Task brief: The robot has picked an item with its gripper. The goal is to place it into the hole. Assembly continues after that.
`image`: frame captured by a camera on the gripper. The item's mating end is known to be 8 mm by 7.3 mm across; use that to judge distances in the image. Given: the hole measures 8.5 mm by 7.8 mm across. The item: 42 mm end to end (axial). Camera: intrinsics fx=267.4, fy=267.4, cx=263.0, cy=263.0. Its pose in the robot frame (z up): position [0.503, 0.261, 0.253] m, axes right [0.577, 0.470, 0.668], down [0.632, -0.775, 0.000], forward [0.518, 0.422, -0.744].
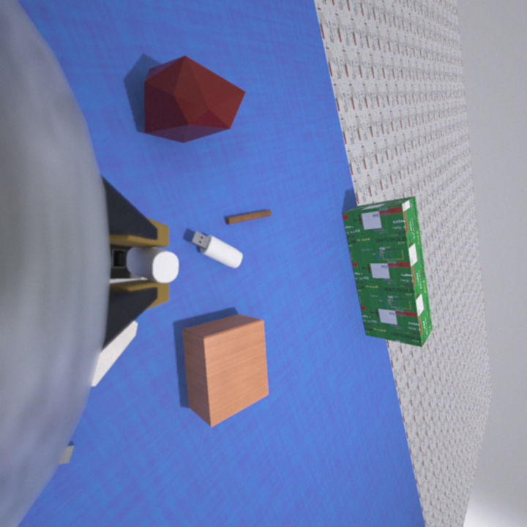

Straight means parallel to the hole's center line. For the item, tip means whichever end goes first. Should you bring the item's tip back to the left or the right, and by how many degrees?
The right, 3.1°

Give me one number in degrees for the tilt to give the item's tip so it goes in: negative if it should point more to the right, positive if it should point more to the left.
-3.1°

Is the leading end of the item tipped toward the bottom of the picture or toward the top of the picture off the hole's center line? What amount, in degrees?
Up, 6.1°

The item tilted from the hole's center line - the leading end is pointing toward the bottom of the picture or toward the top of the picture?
Up

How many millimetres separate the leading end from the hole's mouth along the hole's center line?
Unclear when looking along the axis: probably 0 to 10 mm. A look from the side would help.

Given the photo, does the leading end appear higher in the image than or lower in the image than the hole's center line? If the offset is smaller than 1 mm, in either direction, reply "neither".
neither

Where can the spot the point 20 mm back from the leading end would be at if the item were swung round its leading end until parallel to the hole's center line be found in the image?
[143, 257]

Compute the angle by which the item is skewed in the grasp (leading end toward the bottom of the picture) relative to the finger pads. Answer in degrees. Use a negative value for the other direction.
-6.1

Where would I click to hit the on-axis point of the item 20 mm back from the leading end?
[145, 261]

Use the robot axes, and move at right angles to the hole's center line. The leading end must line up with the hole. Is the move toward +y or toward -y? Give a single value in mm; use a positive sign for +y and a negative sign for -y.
-2.8

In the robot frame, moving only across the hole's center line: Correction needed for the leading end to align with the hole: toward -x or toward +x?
-x

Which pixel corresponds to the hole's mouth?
[121, 258]

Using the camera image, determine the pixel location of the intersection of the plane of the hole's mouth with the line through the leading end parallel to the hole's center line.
[129, 258]

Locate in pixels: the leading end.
[130, 258]

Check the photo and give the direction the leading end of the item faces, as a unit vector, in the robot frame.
[-0.11, 0.05, -0.99]

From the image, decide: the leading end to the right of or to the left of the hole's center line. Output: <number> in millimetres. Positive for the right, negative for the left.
+3.9

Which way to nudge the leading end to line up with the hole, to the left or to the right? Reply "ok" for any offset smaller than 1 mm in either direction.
Left

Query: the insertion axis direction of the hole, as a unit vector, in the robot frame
[0.00, 0.00, -1.00]

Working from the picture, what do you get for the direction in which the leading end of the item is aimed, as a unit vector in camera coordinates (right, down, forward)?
[-0.70, -0.11, 0.70]

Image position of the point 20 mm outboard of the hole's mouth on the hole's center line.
[133, 258]
